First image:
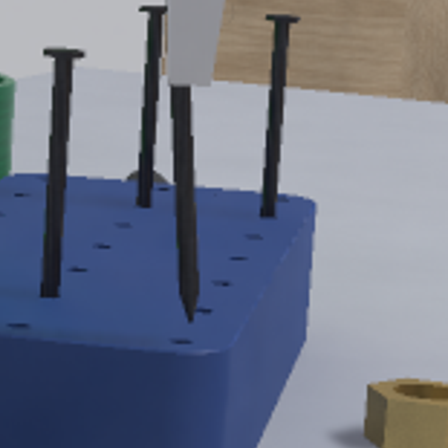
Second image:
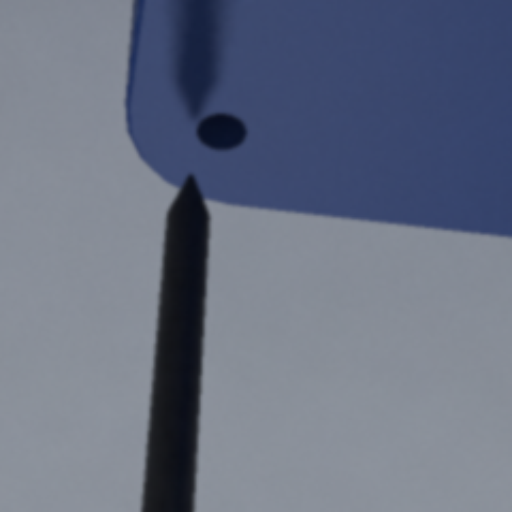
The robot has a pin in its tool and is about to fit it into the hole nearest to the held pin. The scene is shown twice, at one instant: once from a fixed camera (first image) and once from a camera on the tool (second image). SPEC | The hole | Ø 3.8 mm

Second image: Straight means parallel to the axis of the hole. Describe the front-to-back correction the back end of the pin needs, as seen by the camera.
Leaning away from the camera
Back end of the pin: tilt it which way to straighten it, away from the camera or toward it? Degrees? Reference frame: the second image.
Away from the camera, 6°
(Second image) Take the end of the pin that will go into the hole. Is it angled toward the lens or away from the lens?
Away from the lens
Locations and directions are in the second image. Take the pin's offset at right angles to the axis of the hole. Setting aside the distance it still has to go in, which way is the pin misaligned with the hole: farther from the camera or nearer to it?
Farther
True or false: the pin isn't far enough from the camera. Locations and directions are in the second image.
False
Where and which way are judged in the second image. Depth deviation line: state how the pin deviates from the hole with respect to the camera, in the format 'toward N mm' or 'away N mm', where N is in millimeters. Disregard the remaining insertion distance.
away 1.3 mm
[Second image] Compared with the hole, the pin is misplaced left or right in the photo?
Left
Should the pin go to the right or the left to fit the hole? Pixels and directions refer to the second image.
It should go to the right.
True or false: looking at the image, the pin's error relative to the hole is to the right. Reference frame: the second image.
False
